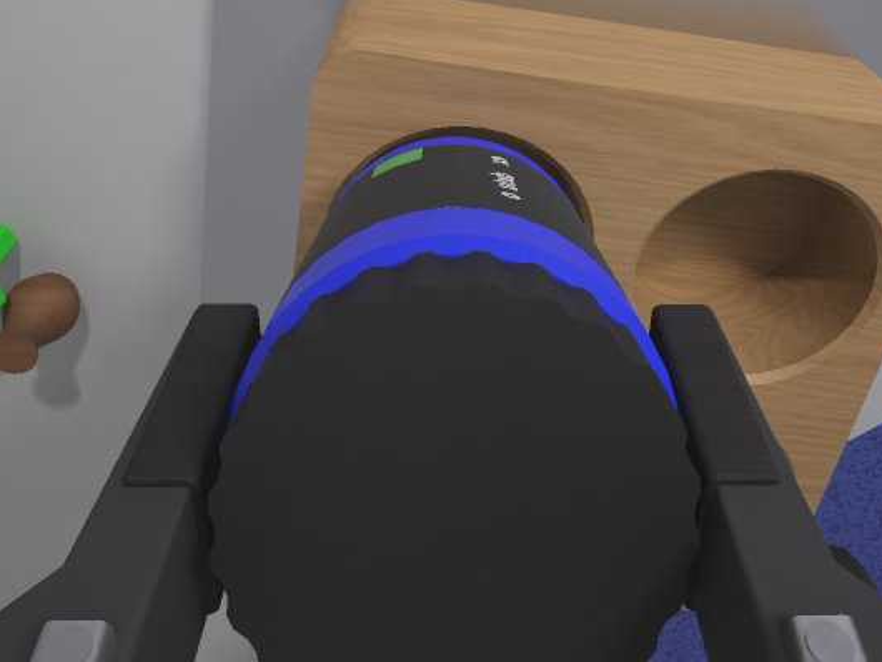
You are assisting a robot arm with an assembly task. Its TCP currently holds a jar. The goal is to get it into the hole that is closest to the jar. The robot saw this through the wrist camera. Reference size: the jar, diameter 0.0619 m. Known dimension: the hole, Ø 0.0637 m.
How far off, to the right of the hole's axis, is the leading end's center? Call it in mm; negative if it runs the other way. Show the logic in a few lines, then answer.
Leading end at (453, 268), hole at (459, 247)
Gap along the axis ≈ 15.7 mm
Pushed straight in, it lands at (453, 229)
Its miss has a component of 6.0 px left
Scale that way ≈ 4.04 px/mm
Offset = 6.0 / 4.04 = 1.5 mm
So: -1.5
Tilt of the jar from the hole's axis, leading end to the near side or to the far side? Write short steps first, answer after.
If it were straight, the jar would be seen about 36° from end-on
It's seen about 19° from end-on
Its rear end leans 36 - 19 = 17° to the near side, so its leading end points to the far side
So: Far side
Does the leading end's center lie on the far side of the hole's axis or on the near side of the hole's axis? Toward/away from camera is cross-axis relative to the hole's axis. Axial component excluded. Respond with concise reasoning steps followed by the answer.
Leading end at (453, 268), hole at (459, 247)
Gap along the axis ≈ 15.7 mm
Pushed straight in, it lands at (453, 229)
Its miss has a component of 18.1 px to the near side
Scale that way ≈ 3.41 px/mm
Offset = 18.1 / 3.41 = 5.3 mm
So: Near side
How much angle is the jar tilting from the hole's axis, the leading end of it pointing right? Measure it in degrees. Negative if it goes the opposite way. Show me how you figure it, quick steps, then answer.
Leading end at (453, 268)
50 mm back along its center line: (454, 369)
If it were straight, that would be at (453, 447)
The difference has a component of 2.2 px right
At about 5.9 px/mm, that's 2.2 / 5.9 = 0.4 mm
Its rear end leans asin(0.4 / 50) = 0° that way
So: 0
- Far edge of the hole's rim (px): (459, 348)
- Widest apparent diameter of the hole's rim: 255 px
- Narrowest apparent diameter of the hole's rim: 213 px
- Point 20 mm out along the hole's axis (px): (459, 299)
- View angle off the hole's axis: 35°
